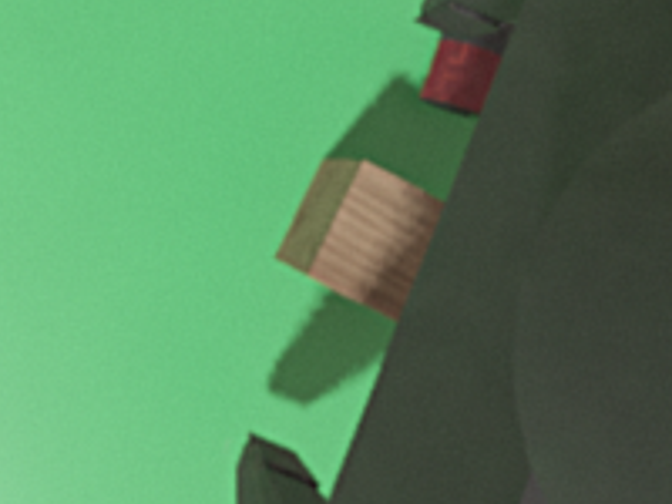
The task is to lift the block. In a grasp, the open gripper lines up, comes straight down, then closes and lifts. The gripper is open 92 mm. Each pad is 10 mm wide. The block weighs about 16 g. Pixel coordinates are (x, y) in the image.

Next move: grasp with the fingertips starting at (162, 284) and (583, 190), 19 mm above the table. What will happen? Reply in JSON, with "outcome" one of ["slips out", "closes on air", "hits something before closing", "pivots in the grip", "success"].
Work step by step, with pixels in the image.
Way in: clear.
The fingers overlap it by 20 mm from their tips.
Width at the pads: 36 mm
Once gripped, the pads press on it head-on.
Weight: about 16 g
Center of mass: (372, 242), 1 mm horizontally from the middle of where it's gripped
The pads can hold that.
Answer: {"outcome": "success"}
